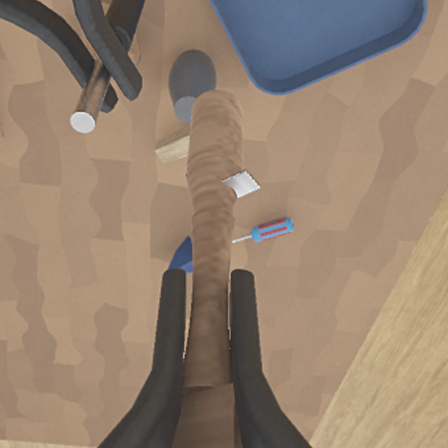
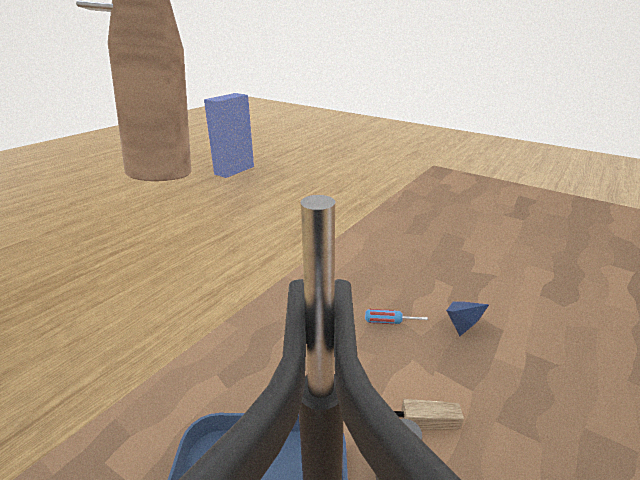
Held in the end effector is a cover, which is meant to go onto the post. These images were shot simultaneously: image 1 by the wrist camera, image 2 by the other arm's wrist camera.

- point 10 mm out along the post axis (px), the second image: (316, 132)
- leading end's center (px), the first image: (217, 110)
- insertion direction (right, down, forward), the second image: [0.01, 0.86, 0.51]

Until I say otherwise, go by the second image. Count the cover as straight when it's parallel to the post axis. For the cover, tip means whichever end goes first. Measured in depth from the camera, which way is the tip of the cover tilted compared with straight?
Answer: Toward the camera

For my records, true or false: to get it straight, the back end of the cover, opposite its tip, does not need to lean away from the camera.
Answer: True
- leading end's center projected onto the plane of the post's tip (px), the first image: (217, 107)

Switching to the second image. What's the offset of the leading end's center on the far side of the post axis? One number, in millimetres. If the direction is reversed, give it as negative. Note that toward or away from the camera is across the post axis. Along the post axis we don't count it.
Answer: 16.0

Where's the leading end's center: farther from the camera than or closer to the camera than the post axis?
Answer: farther
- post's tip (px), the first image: (82, 122)
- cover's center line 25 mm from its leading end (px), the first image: (213, 203)
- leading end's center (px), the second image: (159, 173)
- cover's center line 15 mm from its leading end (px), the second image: (149, 75)

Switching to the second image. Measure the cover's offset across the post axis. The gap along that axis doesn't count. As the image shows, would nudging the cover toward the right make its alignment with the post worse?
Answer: No

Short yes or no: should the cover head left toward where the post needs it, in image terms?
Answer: No
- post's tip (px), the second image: (317, 201)
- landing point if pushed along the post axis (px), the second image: (160, 177)

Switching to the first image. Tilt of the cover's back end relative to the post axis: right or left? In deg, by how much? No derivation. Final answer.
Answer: 1° right
